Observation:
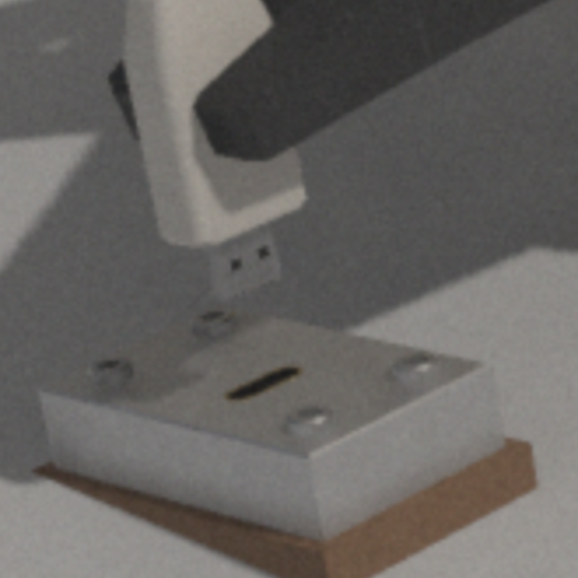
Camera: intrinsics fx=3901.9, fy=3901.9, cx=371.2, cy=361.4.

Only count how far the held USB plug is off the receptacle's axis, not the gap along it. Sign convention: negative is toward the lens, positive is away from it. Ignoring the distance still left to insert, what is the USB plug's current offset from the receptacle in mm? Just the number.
-4.5
